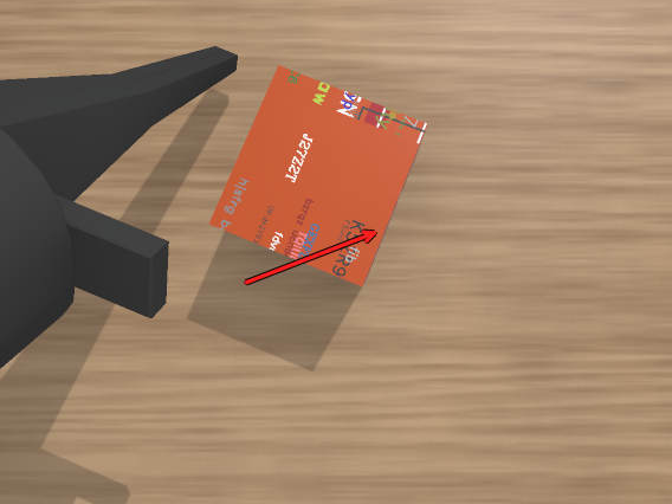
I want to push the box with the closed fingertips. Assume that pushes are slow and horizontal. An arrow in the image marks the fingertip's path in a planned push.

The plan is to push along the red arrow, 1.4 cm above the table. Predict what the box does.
It slides, and turns counterclockwise by about 30° (seen from above).
